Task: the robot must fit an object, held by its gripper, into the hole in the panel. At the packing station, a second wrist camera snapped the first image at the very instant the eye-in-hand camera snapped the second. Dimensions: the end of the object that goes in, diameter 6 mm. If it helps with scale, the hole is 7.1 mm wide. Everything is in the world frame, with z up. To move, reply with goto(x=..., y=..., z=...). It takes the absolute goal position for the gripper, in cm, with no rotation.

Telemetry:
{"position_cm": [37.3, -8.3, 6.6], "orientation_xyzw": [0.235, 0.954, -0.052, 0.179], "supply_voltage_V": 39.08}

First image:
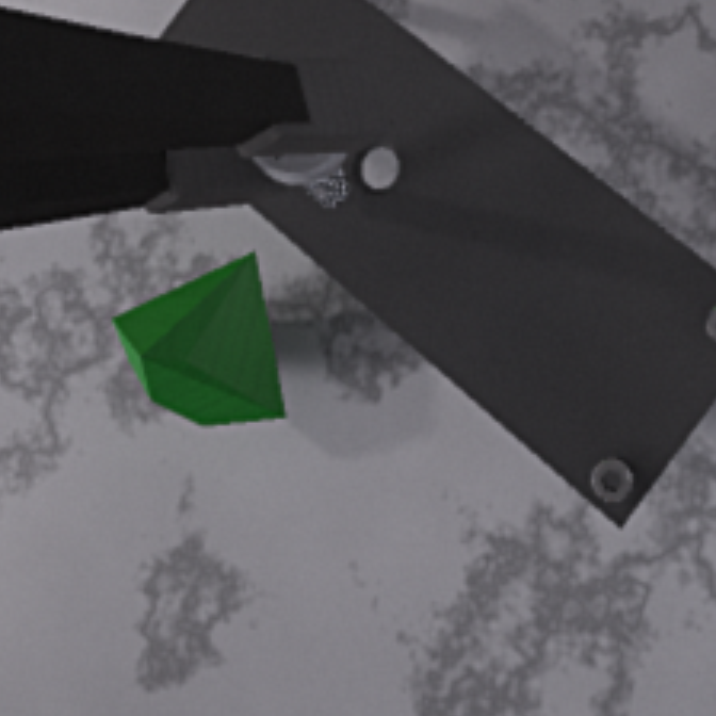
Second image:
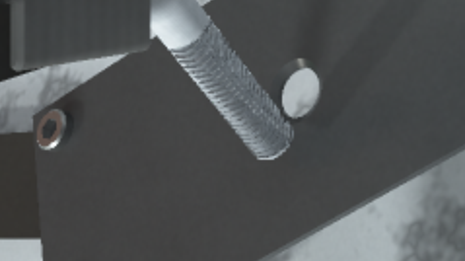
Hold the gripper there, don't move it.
goto(x=37.3, y=-8.3, z=6.6)
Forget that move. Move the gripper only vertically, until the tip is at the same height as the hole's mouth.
goto(x=37.3, y=-8.3, z=6.3)
